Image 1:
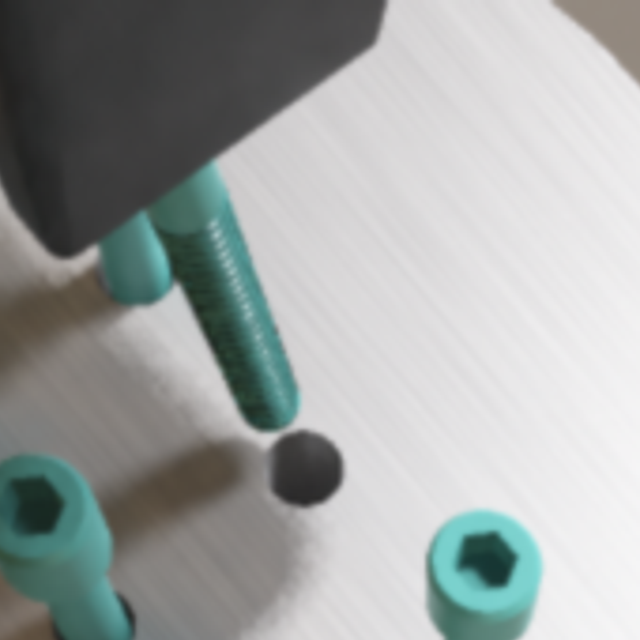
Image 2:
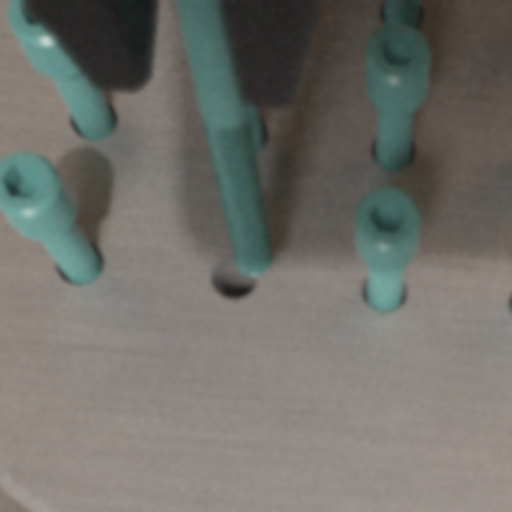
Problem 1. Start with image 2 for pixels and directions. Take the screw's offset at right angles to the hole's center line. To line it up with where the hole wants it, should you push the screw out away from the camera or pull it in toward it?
Push out

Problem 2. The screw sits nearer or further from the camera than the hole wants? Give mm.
Nearer, 1 mm.

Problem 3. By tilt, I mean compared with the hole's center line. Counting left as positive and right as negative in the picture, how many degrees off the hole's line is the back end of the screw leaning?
-4°

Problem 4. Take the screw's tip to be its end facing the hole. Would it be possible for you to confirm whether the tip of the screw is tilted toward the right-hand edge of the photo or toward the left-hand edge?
It is tilted toward the left-hand edge.

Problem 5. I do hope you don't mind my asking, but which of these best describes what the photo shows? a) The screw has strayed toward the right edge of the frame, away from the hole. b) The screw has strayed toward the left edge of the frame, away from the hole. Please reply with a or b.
a

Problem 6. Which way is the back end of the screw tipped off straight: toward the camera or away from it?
The back end is tipped away from the camera.
